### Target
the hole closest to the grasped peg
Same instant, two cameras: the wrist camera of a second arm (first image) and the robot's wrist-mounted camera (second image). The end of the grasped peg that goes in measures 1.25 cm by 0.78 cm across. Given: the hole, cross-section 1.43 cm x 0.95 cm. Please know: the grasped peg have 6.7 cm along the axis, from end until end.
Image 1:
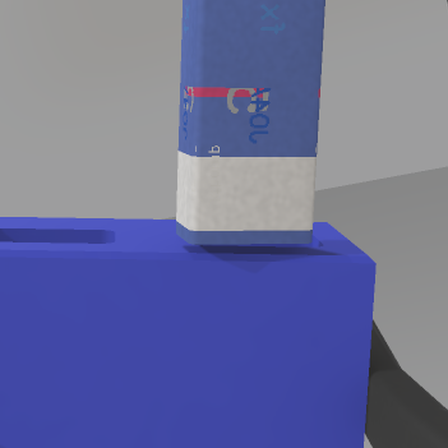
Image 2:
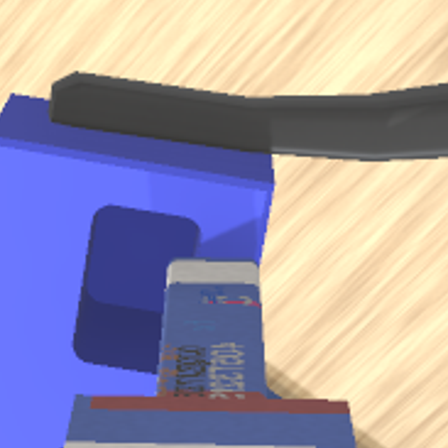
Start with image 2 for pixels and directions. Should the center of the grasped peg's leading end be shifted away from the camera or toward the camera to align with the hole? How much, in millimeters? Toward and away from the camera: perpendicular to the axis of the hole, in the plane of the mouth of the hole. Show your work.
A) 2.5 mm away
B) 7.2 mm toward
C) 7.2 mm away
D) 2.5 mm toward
Image 2: tip at (212, 328), hole at (136, 291)
Image 1: tip at (242, 237), hole at (252, 239)
Let g be the gap along the axis, d the offset away from image 2's camera, and s the offset to the right in image 2
s ≈ 6.8 mm
In image 2 it looks 2.2 mm out along the axis: 0.26 g + 0.96 d - 0.07 s = 2.2
In image 1 it looks 0.1 mm out along the axis: 0.99 g - 0.03 d - 0.15 s = 0.1
Solving: g = 1.2 mm, d = 2.5 mm
So: D
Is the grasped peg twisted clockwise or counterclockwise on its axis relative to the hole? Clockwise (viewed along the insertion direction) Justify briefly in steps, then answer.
Across its tip, its midline runs from (167, 327) to (257, 329)
Matched to the hole, that would run from (167, 321) to (256, 336)
So it's rolled about 9° counterclockwise
So: counterclockwise
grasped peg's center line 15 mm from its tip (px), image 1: (248, 87)
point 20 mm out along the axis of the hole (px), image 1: (260, 48)
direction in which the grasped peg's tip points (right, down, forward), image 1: [-0.01, 0.98, 0.22]
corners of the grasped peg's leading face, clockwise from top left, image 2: (168, 256), (259, 258), (255, 398), (166, 396)
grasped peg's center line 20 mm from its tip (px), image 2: (211, 398)
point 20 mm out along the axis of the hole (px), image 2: (126, 356)
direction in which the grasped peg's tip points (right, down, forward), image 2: [0.03, -0.33, 0.94]
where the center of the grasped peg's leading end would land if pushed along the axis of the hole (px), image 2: (212, 324)
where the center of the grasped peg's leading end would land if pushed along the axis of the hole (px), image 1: (241, 249)
